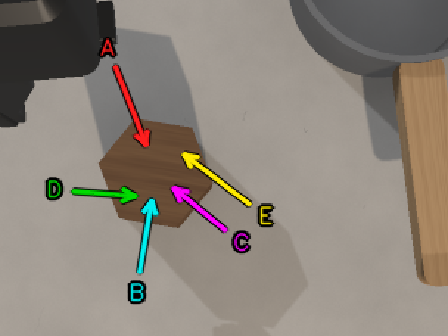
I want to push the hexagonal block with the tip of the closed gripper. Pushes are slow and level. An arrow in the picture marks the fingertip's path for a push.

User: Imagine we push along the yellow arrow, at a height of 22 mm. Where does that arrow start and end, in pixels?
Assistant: From [249, 204] to [184, 154]

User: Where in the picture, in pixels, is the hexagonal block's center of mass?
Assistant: [157, 175]

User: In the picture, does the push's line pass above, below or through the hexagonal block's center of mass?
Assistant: Above it

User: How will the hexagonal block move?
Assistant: It slides, and turns counterclockwise by about 40° (seen from above).
